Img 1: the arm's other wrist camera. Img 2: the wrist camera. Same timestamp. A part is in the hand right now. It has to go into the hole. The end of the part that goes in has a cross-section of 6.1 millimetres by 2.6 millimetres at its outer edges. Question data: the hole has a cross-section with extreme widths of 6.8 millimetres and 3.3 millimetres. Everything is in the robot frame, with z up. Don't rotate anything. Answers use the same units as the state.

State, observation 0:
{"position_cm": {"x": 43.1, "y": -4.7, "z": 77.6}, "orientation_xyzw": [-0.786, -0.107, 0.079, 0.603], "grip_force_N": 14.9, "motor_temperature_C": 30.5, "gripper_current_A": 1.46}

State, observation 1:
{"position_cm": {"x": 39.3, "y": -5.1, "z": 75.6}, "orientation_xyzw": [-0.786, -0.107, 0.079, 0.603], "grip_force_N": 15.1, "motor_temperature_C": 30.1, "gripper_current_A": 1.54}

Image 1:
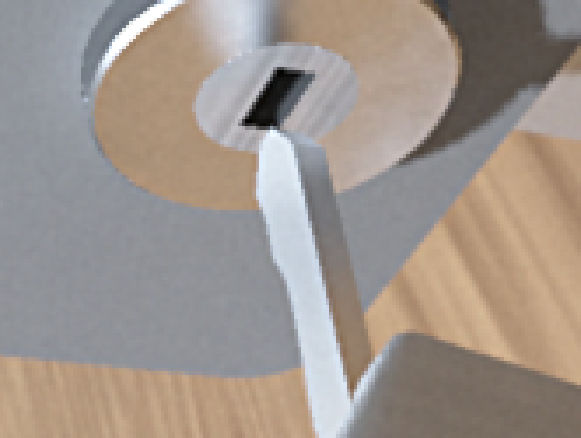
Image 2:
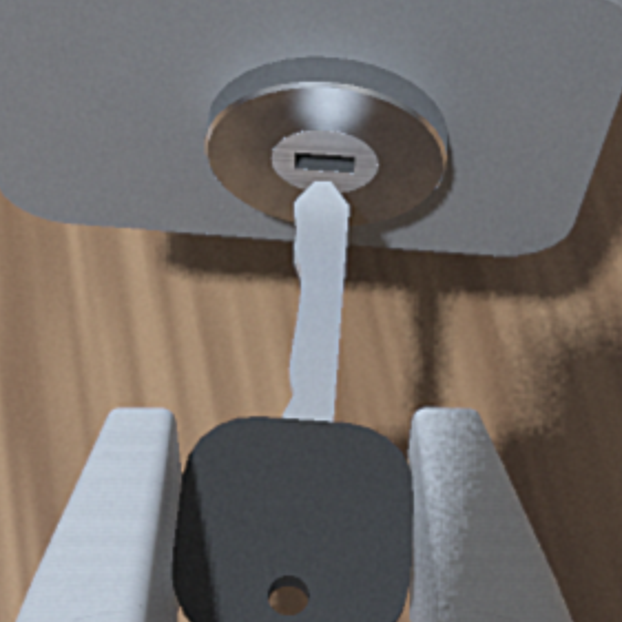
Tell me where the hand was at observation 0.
{"x": 43.1, "y": -4.7, "z": 77.6}
